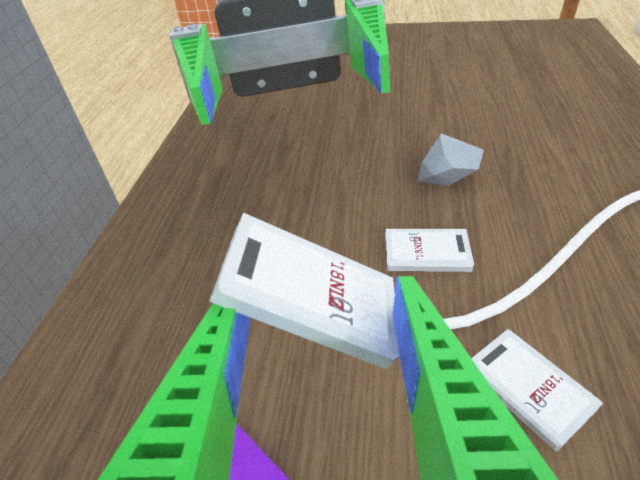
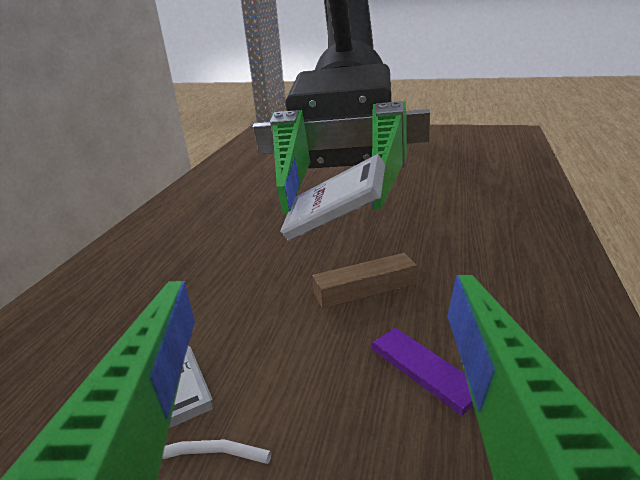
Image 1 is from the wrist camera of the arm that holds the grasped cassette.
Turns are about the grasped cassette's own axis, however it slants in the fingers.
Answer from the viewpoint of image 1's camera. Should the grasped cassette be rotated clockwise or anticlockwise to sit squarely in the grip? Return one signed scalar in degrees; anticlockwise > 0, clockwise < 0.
+28
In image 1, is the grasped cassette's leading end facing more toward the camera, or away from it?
Away
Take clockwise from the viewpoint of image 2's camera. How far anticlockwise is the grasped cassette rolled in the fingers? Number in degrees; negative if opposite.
+28
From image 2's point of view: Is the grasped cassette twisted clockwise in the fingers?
No
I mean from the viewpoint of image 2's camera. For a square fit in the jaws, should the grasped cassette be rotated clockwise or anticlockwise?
Clockwise
